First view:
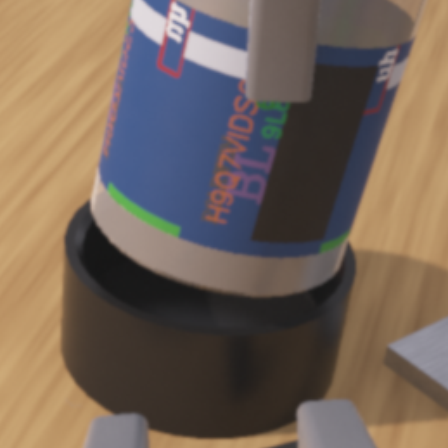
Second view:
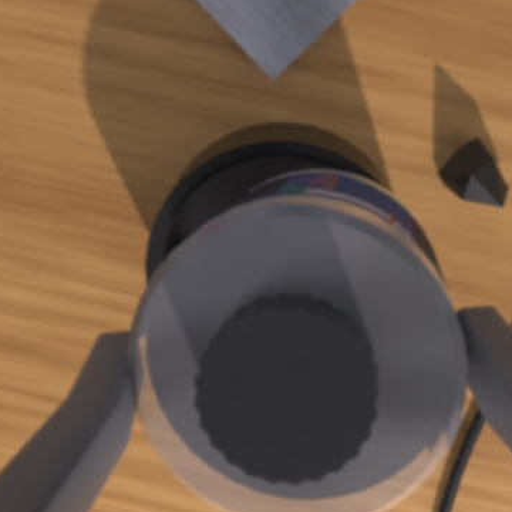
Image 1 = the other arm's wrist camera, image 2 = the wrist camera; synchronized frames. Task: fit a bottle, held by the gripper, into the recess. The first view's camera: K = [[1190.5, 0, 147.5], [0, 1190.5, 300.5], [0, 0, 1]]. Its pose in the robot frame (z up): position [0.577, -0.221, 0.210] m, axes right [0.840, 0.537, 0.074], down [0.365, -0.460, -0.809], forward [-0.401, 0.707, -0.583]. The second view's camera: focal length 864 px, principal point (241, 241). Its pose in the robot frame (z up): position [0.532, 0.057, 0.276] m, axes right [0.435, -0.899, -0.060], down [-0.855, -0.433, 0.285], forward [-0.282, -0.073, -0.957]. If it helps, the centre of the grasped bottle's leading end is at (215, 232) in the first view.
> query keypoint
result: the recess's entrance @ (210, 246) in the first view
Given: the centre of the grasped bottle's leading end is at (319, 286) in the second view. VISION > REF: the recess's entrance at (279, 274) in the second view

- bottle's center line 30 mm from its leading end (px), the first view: (243, 126)
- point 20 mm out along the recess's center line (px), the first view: (218, 182)
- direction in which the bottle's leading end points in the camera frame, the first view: [-0.20, 0.84, 0.50]
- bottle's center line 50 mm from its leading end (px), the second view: (304, 334)
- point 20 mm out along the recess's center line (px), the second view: (277, 298)
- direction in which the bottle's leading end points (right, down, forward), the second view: [0.16, -0.17, 0.97]
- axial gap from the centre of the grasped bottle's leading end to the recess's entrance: 12.0 mm
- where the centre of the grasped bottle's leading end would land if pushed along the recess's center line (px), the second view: (318, 272)
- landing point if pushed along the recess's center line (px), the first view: (210, 270)

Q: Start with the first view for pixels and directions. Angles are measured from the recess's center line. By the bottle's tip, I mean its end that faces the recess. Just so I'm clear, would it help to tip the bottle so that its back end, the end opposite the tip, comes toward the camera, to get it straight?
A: Yes

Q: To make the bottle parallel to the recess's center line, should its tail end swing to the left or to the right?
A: left

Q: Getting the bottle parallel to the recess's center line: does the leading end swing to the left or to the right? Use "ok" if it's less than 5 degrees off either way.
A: right

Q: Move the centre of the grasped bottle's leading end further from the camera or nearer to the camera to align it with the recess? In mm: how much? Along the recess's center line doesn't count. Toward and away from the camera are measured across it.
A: further, 11.5 mm

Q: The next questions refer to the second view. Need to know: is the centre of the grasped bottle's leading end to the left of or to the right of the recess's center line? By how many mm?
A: right, 11.6 mm

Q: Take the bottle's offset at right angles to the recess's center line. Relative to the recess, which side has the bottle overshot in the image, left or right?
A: Right
